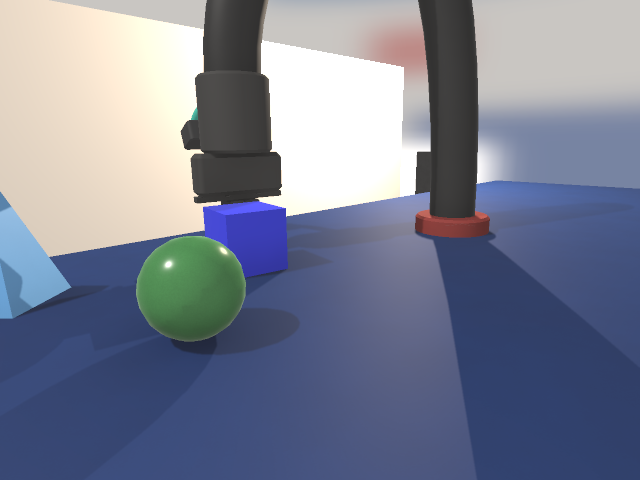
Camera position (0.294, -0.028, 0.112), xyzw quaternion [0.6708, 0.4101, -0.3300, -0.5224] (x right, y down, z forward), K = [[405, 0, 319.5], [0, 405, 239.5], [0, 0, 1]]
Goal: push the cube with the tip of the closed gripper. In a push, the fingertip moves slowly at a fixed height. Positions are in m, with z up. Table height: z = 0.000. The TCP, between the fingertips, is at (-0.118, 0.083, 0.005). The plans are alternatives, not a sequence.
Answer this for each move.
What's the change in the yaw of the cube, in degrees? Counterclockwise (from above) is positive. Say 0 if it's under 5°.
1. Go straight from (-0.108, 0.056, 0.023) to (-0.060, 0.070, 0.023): 0
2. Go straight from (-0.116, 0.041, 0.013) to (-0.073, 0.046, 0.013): 9
